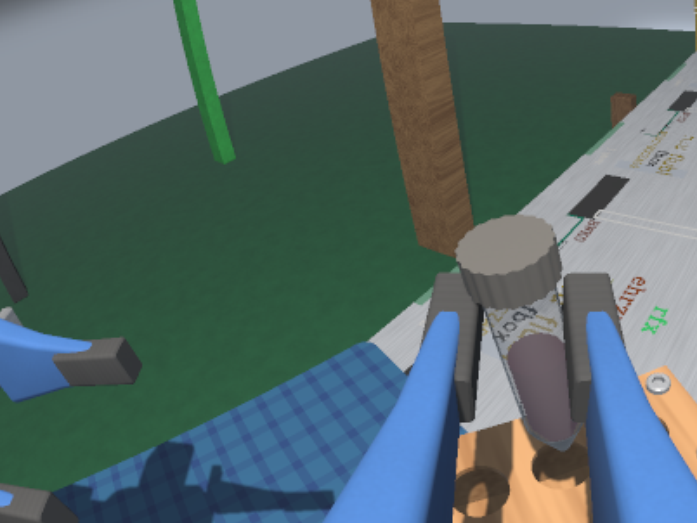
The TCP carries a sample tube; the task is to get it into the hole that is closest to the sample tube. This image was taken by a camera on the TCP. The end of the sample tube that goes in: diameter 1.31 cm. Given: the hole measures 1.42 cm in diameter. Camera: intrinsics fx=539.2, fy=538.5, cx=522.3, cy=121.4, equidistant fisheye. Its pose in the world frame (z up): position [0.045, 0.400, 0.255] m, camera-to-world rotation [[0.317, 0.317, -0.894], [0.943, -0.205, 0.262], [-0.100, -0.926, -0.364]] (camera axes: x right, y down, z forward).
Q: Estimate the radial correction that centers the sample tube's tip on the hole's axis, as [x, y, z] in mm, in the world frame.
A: [2.1, -1.4, 0.0]

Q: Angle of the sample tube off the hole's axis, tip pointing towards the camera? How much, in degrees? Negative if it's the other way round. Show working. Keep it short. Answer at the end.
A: Tip at (563, 445)
50 mm back along its center line: (516, 286)
If it were straight, that would be at (547, 280)
The difference has a component of 2.4 px towards the camera
At about 3.65 px/mm, that's 2.4 / 3.65 = 0.7 mm
Its top leans asin(0.7 / 50) = 1° that way, so its tip points away from the camera
Answer: -1

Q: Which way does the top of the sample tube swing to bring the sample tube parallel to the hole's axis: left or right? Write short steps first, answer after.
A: Tip at (563, 445)
50 mm back along its center line: (516, 286)
If it were straight, that would be at (547, 280)
The difference has a component of 30.8 px left
At about 5.95 px/mm, that's 30.8 / 5.95 = 5.2 mm
Its top leans asin(5.2 / 50) = 6° that way, so its tip points right
Answer: Right

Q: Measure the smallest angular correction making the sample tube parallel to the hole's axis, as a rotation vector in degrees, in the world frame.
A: [-6, 1, 0]

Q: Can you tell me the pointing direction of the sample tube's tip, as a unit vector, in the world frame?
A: [0.02, 0.10, -0.99]

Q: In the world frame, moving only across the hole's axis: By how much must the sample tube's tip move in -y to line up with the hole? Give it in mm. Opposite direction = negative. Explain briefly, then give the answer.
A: Move right ≈ -0.7 mm, along [0.29, 0.96, 0.00]
Move away from the camera ≈ -2.4 mm, along [-0.96, 0.29, 0.00]
y: -0.7 × 0.96 + -2.4 × 0.29 = -1.4 mm
Answer: +1.4

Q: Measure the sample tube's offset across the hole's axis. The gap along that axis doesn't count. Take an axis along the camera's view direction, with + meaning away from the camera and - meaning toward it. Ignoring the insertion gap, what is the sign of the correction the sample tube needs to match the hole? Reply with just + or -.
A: -

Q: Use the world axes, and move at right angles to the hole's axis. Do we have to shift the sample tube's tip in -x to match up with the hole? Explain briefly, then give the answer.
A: Move right ≈ -0.7 mm, along [0.29, 0.96, 0.00]
Move away from the camera ≈ -2.4 mm, along [-0.96, 0.29, 0.00]
x: -0.7 × 0.29 + -2.4 × -0.96 = 2.1 mm
Answer: No
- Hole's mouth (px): (562, 464)
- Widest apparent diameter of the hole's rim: 62 px
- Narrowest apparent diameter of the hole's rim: 49 px
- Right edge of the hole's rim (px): (592, 460)
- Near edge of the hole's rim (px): (564, 489)
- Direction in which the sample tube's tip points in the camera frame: [0.20, 0.91, 0.37]
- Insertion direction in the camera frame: [0.10, 0.93, 0.36]
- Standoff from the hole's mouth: 4.7 mm
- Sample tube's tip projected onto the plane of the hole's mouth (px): (564, 455)
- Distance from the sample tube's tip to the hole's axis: 2.5 mm
